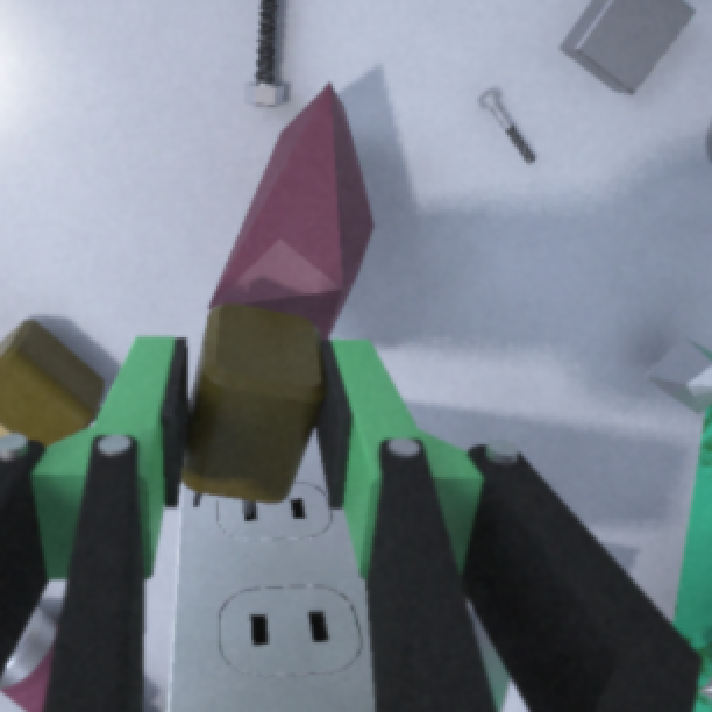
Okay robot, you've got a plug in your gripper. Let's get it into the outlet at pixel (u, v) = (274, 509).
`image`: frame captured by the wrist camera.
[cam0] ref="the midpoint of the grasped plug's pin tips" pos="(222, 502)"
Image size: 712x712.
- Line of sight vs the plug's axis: 42.0°
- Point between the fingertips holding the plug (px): (252, 380)

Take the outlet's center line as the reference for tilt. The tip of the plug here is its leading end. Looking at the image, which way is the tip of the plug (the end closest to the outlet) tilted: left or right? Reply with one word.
left

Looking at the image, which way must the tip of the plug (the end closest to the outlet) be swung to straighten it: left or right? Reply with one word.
right
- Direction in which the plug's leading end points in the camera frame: [-0.23, 0.76, 0.61]
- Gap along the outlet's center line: 11 mm
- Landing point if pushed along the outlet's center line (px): (223, 535)

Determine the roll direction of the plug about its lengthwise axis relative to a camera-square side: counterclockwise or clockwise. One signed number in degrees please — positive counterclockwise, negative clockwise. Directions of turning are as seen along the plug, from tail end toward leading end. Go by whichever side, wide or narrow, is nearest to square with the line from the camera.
10.1

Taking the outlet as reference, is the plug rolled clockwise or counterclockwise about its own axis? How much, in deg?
2.1° clockwise

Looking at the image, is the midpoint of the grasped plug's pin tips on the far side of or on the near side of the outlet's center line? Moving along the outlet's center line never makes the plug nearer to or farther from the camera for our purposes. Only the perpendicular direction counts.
Near side

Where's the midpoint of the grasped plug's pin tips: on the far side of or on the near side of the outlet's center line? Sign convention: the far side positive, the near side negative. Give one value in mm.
-10
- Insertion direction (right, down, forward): [0.00, 0.88, 0.48]
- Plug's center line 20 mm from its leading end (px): (238, 444)

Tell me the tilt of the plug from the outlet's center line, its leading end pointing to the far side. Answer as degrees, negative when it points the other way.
10.4

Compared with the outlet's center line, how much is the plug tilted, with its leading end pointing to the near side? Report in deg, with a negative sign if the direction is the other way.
-10.4
